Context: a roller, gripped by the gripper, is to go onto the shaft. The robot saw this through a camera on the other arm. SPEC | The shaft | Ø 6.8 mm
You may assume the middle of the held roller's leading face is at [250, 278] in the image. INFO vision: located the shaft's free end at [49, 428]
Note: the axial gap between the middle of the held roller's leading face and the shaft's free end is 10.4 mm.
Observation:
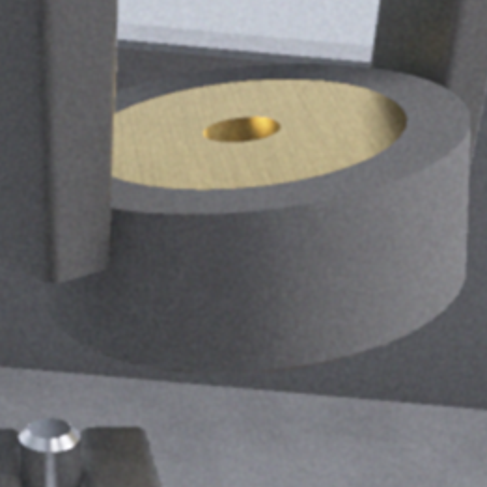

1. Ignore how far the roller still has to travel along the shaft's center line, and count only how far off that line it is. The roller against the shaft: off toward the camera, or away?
away

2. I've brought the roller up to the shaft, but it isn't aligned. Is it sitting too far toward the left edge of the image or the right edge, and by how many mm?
The right edge, 22.8 mm

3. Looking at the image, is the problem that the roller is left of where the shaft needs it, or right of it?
It's right of it.

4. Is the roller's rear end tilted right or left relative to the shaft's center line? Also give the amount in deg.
Left, 6.6°

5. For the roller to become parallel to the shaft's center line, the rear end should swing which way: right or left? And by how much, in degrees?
Right, 6.6°

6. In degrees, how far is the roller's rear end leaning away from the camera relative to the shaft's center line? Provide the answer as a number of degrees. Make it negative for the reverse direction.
-1.0

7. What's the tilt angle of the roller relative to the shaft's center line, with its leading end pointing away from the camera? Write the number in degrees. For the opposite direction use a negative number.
1.0

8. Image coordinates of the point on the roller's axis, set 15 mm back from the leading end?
[243, 158]

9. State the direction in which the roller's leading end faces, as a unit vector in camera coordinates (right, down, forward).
[0.13, 0.85, 0.52]

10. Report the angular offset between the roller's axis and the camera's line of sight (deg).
65.6°

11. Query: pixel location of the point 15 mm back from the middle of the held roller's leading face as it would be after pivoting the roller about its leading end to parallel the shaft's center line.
[258, 157]

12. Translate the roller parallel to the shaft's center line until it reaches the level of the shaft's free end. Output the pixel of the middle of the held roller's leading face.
[245, 356]
